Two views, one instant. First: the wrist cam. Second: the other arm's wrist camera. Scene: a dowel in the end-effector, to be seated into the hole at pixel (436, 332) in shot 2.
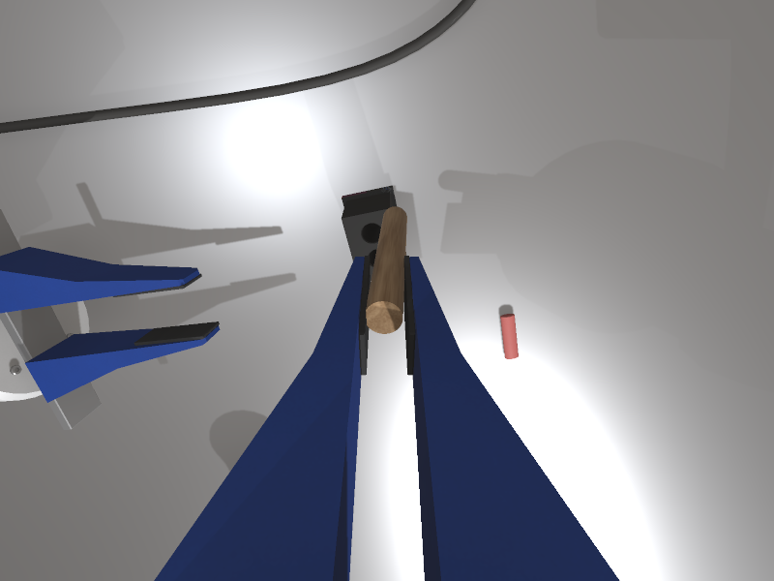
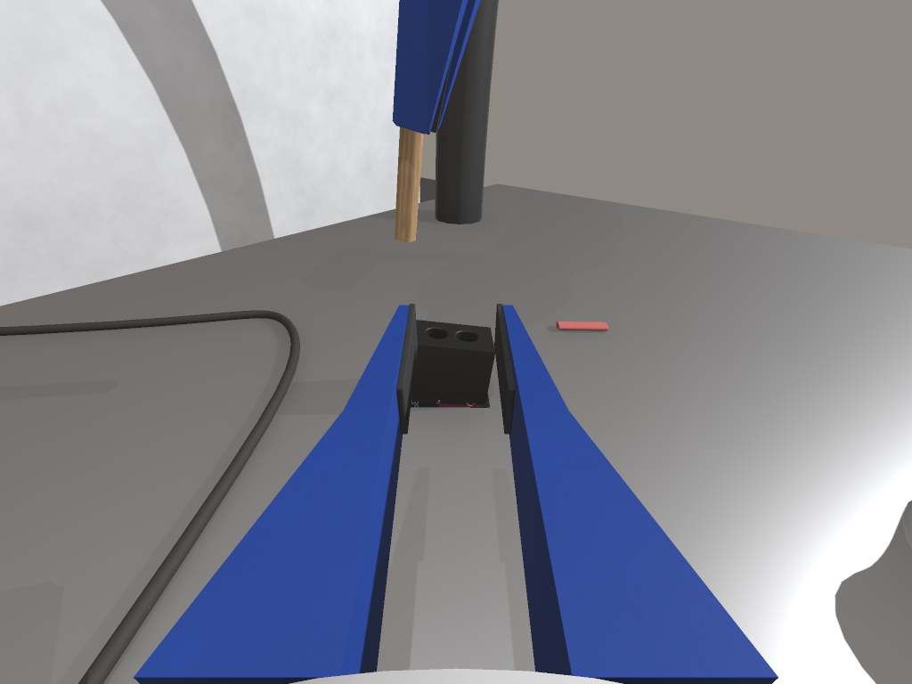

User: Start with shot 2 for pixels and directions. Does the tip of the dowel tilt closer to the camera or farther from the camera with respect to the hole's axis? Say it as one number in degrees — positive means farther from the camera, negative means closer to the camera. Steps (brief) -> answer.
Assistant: If it were straight, the dowel would be seen about 73° from end-on
It's seen about 70° from end-on
Its tail end leans 73 - 70 = 3° closer to the camera, so its tip points farther from the camera
Answer: 3

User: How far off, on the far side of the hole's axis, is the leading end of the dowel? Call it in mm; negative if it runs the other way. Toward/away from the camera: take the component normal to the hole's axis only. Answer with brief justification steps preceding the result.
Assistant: Shot 2: tip at (405, 238), hole at (436, 332)
Shot 1: tip at (395, 218), hole at (372, 233)
Let g be the gap along the axis, d the offset away from shot 2's camera, and s the offset to the right in shot 2
s ≈ -21.4 mm
In shot 2 it looks 46.4 mm out along the axis: 0.89 g + 0.46 d + 0.02 s = 46.4
In shot 1 it looks 9.9 mm across the axis (right is positive): 0.95 d + 0.3 s = 9.9
Solving: g = 43.7 mm, d = 17.2 mm
Answer: 17.2

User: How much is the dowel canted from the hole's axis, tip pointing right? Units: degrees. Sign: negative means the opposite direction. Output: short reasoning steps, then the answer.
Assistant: Tip at (405, 238)
30 mm back along its center line: (408, 178)
If it were straight, that would be at (409, 178)
The difference has a component of 0.7 px left
At about 2.09 px/mm, that's 0.7 / 2.09 = 0.3 mm
Its tail end leans asin(0.3 / 30) = 1° that way, so its tip points right
Answer: 1
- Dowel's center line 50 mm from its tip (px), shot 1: (389, 265)
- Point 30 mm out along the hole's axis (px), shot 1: (370, 254)
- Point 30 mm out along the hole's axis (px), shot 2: (443, 280)
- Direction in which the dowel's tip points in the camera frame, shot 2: [-0.12, 0.84, 0.53]
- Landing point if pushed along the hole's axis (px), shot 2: (399, 314)
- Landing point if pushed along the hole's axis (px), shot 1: (393, 191)

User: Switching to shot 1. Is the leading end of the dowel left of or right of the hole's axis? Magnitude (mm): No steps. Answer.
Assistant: Right, 11.6 mm

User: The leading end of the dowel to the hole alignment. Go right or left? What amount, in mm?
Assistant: Left, 11.6 mm
